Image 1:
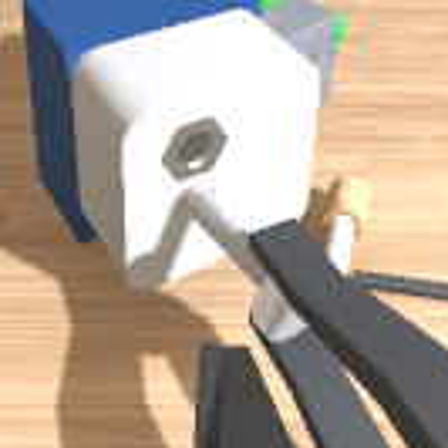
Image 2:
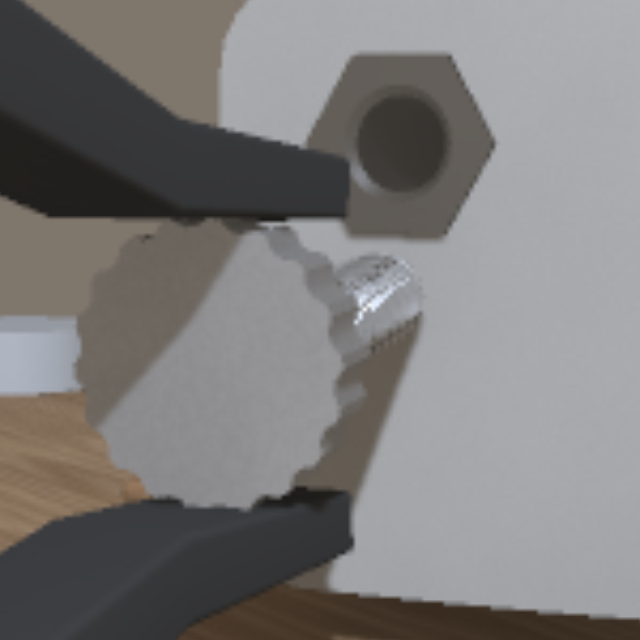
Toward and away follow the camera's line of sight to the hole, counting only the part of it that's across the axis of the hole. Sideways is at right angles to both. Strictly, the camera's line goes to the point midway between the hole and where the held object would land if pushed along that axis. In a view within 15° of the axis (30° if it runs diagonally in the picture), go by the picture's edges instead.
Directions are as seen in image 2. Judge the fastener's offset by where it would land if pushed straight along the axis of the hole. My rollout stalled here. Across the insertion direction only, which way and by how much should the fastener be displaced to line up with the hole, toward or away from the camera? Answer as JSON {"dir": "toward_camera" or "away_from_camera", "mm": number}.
{"dir": "toward_camera", "mm": 2}

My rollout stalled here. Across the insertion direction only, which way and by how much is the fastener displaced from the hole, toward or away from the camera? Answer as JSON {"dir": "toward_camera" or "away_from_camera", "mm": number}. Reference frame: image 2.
{"dir": "away_from_camera", "mm": 2}

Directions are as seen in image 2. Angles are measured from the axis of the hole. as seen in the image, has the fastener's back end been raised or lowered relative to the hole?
it's been lowered.

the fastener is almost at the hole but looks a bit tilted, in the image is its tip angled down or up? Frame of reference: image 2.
its tip is angled up.

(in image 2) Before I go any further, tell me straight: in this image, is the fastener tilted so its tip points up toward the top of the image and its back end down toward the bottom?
Yes

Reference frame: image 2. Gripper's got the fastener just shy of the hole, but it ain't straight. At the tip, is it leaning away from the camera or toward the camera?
Away

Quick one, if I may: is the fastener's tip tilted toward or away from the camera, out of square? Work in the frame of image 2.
Away

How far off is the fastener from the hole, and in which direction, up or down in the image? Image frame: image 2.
20 mm down
